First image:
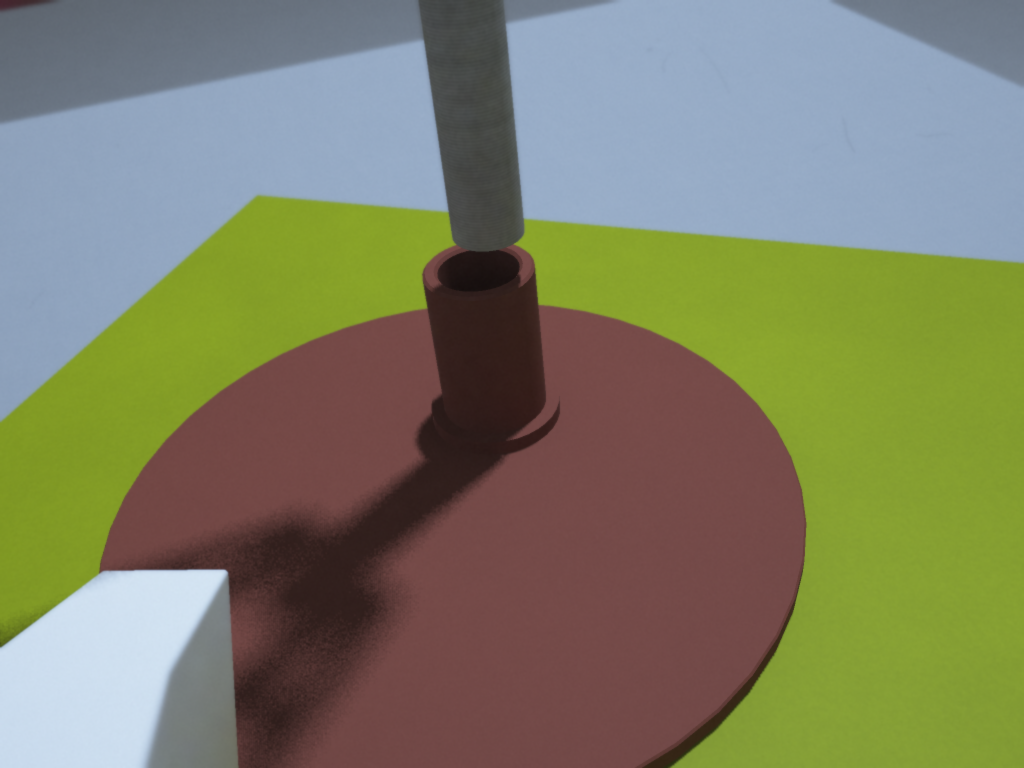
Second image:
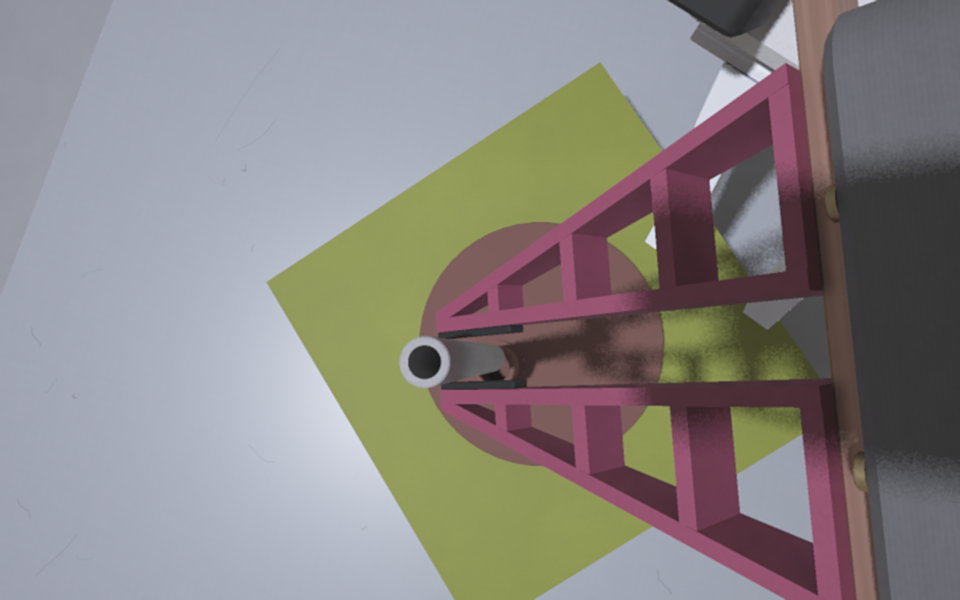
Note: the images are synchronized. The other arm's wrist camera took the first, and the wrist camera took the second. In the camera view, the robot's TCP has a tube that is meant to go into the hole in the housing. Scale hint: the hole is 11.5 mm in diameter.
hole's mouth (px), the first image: [478, 267]
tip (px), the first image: [488, 232]
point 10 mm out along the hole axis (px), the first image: [469, 202]
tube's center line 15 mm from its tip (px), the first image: [475, 124]
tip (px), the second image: [491, 357]
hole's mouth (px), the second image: [493, 367]
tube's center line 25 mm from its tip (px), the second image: [483, 358]
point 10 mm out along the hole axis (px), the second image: [490, 367]
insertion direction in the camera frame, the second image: [0.11, 0.08, 0.99]
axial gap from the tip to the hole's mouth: 0.67 cm
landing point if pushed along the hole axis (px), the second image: [493, 357]
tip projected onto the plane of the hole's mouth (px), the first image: [493, 276]
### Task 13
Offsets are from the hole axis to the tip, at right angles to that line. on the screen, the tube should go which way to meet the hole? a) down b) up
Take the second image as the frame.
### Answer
a
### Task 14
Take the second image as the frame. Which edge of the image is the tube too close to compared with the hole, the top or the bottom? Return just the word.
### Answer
top
